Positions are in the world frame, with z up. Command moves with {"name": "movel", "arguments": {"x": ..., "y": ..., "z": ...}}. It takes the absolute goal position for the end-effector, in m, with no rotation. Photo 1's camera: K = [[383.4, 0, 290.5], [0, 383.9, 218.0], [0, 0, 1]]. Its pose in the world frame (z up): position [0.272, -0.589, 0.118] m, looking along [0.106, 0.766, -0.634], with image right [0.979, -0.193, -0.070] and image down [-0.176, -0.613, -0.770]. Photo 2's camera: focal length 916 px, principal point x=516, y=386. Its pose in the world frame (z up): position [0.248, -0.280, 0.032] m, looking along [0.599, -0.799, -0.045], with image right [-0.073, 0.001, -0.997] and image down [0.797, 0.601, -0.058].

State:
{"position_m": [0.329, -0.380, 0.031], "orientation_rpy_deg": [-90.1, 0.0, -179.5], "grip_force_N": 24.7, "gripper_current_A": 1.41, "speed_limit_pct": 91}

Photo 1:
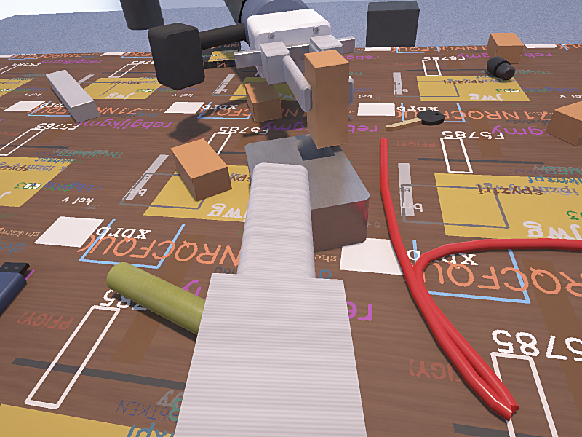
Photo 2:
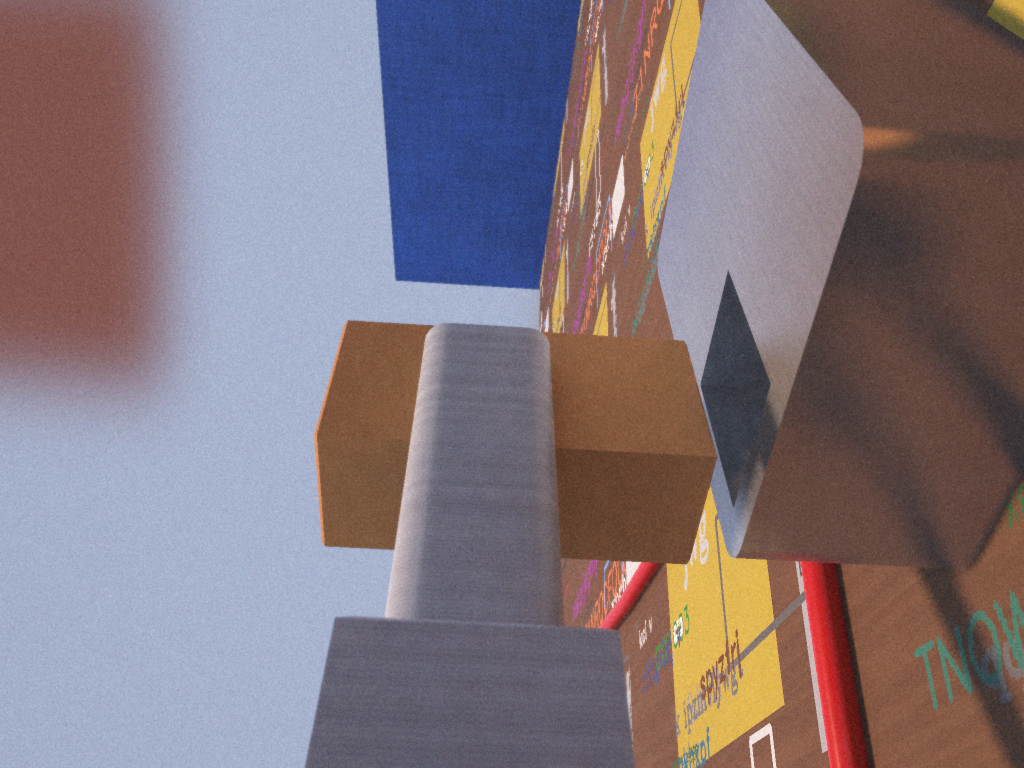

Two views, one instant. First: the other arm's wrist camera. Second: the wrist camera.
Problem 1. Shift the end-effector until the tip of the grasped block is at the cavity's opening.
{"name": "movel", "arguments": {"x": 0.320, "y": -0.383, "z": 0.027}}
